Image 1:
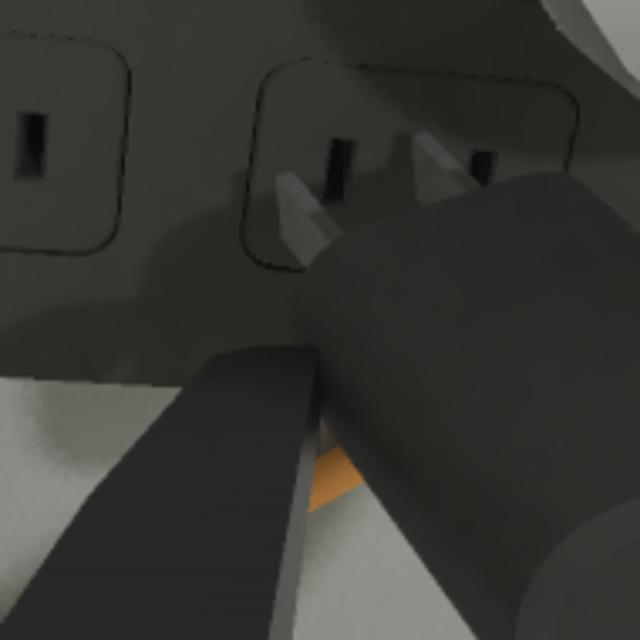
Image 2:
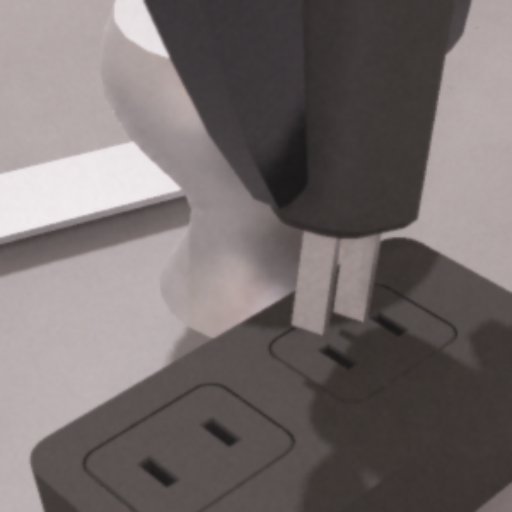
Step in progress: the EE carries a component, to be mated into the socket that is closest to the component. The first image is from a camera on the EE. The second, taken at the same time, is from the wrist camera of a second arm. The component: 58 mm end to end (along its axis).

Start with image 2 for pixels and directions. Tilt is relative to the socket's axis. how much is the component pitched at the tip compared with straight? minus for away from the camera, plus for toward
+21°

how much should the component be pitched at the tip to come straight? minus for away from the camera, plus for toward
-21°

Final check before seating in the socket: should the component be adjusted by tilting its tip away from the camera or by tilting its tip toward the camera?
It should be adjusted by tilting its tip 21° away from the camera.

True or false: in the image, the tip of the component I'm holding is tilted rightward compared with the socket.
False

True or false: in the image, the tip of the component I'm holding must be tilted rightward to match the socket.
True

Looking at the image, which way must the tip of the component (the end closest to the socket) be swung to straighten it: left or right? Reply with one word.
right

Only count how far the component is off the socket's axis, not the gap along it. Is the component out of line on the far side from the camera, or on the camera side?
On the camera side, 2 mm.

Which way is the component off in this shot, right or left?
It's off to the left.
